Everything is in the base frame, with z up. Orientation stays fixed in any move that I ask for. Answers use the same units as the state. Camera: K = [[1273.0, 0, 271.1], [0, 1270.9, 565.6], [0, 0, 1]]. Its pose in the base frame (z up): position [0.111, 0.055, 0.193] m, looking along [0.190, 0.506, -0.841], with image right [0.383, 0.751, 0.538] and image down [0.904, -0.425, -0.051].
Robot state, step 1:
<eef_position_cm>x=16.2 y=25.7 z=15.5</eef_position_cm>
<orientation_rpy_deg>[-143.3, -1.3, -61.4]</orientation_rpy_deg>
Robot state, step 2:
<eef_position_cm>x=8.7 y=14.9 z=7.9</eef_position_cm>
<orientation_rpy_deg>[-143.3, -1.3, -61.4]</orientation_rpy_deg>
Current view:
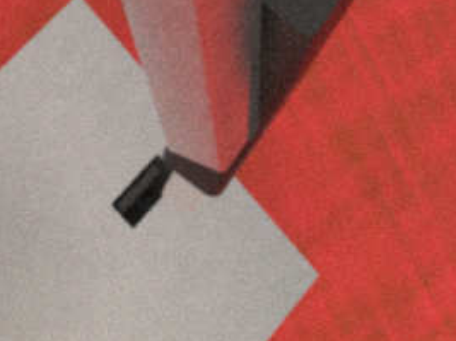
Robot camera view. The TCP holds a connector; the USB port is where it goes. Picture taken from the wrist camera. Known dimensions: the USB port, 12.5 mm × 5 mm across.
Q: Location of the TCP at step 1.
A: x=16.2 y=25.7 z=15.5

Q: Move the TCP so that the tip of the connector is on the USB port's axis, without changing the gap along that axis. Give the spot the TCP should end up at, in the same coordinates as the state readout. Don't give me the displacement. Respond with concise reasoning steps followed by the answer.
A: Now at x=8.7 y=14.9 z=7.9
Move by x=-0.4 y=0.9 z=0.0
x: 8.7 - 0.4 = 8.3
y: 14.9 + 0.9 = 15.8
z: 7.9 + 0.0 = 7.9
Answer: x=8.3 y=15.8 z=7.9

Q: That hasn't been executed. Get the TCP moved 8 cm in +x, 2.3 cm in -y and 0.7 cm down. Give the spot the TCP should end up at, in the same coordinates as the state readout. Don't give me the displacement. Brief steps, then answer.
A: Now at x=8.7 y=14.9 z=7.9
Move by x=8.0 y=-2.3 z=-0.7
x: 8.7 + 8.0 = 16.7
y: 14.9 - 2.3 = 12.6
z: 7.9 - 0.7 = 7.2
Answer: x=16.7 y=12.6 z=7.2
